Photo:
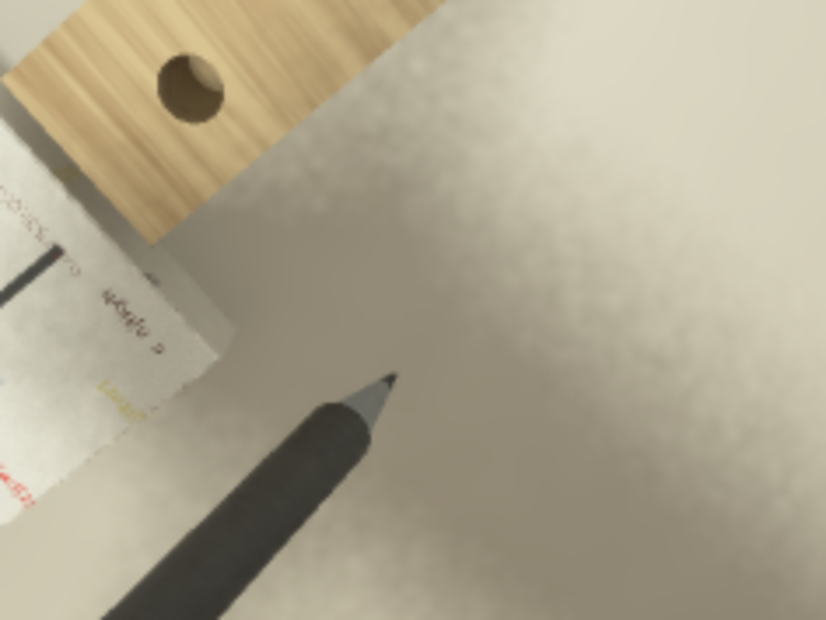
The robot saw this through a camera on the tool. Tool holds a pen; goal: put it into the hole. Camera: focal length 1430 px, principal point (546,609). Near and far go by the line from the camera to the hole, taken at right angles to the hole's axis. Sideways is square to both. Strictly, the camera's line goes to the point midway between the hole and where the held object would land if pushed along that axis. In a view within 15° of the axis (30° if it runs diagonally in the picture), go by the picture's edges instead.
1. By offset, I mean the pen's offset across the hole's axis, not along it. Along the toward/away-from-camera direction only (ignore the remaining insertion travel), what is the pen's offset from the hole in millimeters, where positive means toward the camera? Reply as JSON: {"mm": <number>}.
{"mm": -20.5}
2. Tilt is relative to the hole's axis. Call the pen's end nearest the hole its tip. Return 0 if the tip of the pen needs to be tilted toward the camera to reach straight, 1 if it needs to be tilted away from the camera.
1
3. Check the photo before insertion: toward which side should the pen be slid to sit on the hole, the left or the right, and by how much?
The left, 47.0 mm
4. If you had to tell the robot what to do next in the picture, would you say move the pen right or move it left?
I'd say move it left.
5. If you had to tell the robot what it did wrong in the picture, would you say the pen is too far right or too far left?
I'd say it's too far right.
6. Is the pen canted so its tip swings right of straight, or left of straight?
Right
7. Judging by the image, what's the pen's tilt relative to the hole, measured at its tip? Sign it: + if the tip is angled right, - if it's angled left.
13.9°
